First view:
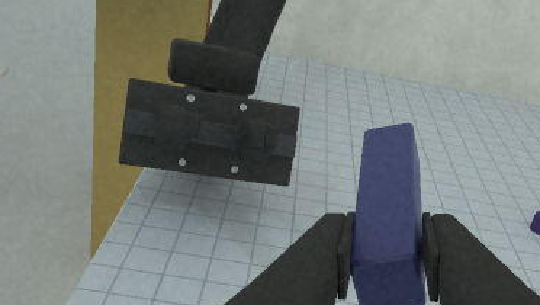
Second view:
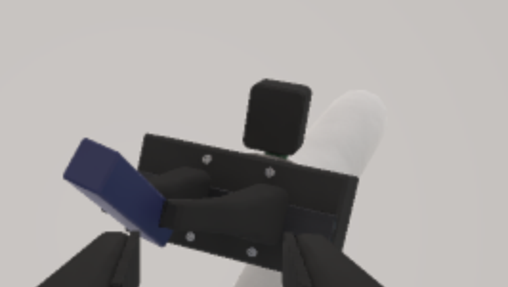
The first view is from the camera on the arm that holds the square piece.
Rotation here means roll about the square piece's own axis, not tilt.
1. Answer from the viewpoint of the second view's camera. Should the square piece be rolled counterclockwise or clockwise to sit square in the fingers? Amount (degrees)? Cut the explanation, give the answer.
counterclockwise, 10.7°
